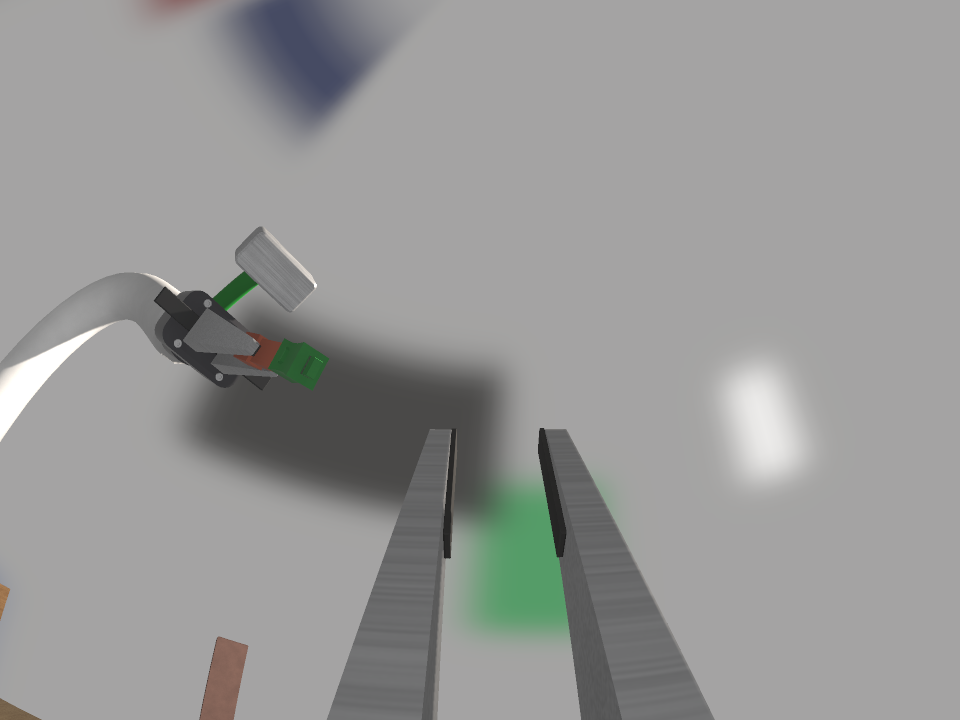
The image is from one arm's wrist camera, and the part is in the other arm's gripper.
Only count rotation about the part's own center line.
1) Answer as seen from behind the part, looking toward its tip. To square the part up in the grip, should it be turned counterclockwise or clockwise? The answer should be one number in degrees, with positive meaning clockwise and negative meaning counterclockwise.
-8

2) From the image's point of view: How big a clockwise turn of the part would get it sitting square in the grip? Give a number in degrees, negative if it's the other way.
8
